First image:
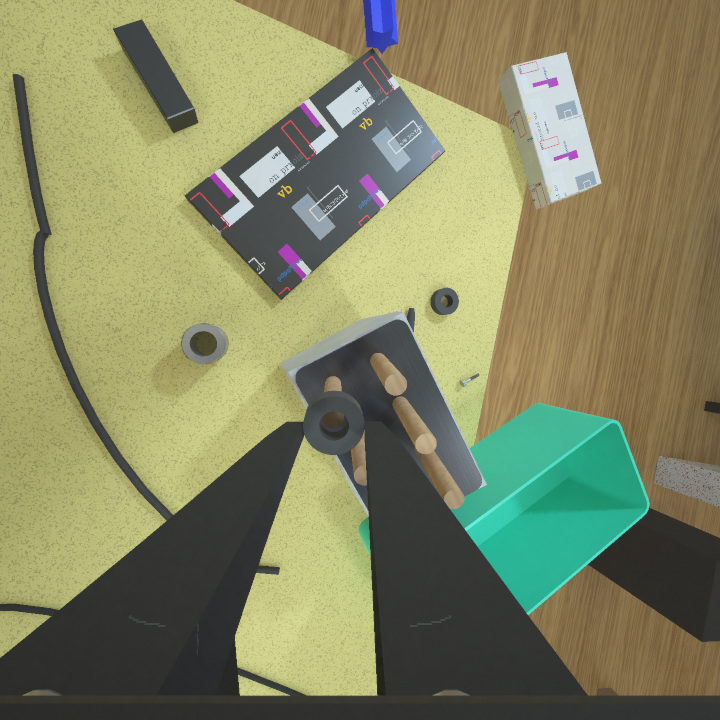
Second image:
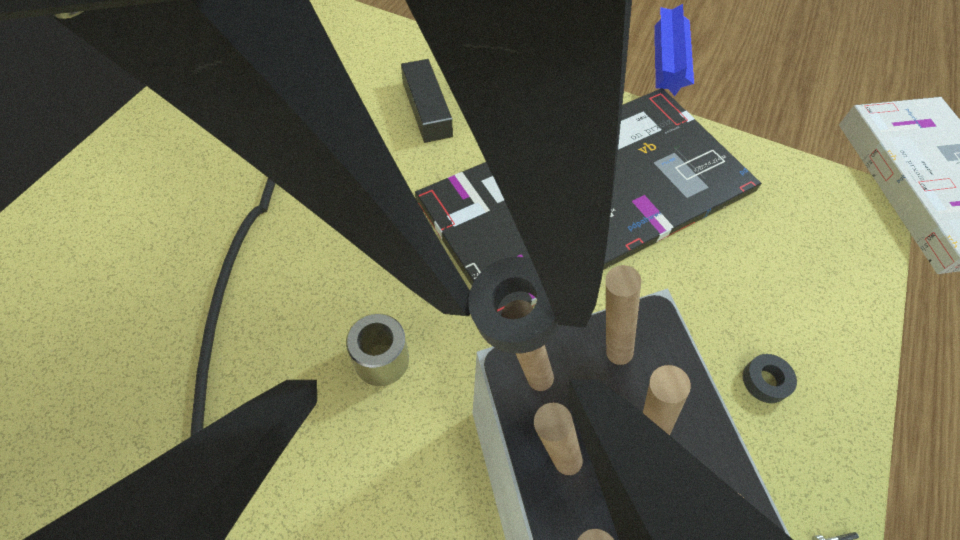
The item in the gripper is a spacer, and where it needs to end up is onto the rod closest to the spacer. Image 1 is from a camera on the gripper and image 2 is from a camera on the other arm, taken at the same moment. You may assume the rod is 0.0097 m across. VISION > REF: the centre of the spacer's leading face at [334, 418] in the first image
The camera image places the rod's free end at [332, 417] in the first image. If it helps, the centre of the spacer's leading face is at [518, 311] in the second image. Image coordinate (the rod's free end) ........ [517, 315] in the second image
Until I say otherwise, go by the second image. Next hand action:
It's lined up and straight, so push it straight on.
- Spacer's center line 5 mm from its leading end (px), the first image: [334, 422]
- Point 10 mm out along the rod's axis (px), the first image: [332, 425]
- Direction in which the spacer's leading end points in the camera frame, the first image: [-0.07, -0.16, 0.99]
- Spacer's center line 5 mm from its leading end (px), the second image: [516, 304]
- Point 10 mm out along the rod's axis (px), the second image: [512, 301]
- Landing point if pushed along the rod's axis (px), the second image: [520, 314]
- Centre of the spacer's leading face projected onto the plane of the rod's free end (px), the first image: [334, 416]
